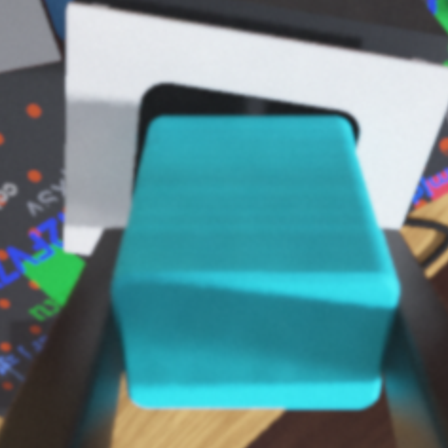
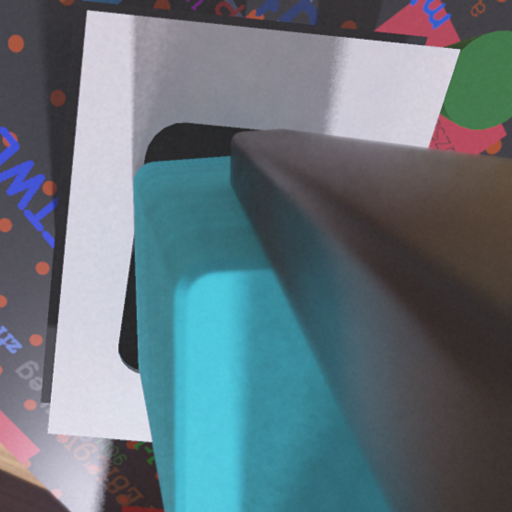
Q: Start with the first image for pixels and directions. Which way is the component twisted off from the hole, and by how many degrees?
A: Counterclockwise, 9.6°

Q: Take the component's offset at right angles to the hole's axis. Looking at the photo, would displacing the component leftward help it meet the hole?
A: Yes

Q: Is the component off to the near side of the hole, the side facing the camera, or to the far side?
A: far

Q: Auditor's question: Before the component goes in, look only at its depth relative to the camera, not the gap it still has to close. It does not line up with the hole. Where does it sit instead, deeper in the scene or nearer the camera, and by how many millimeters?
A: Deeper in the scene, 1.6 mm
